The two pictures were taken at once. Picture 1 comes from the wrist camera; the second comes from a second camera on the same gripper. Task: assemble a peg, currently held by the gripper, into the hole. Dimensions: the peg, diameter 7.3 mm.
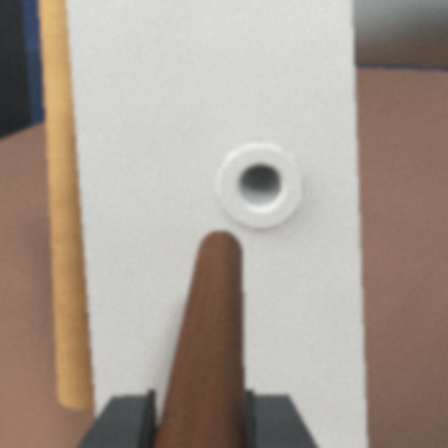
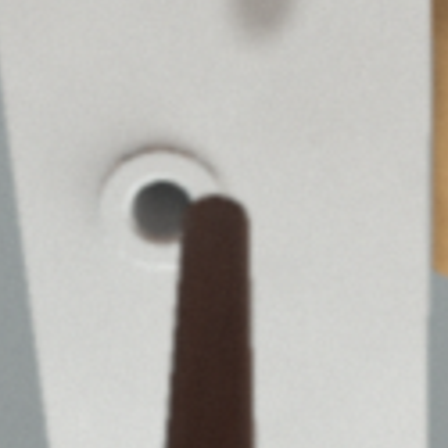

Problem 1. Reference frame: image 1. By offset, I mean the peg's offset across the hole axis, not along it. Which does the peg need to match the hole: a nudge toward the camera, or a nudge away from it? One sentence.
It needs a nudge toward the camera.
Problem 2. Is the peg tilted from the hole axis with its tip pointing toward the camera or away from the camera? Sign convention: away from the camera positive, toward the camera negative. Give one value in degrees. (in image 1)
11
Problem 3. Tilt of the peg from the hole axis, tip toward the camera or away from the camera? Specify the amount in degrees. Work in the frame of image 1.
Away, 11°
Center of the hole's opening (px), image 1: (260, 187)
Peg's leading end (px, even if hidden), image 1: (220, 252)
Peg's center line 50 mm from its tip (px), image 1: (205, 394)
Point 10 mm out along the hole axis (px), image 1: (262, 209)
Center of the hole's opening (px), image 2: (162, 211)
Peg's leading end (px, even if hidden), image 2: (215, 218)
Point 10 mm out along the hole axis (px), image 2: (155, 244)
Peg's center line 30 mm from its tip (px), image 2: (210, 424)
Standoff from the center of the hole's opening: 14.7 mm
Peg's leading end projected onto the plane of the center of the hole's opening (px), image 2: (218, 171)
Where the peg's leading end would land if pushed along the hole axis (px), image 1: (222, 215)
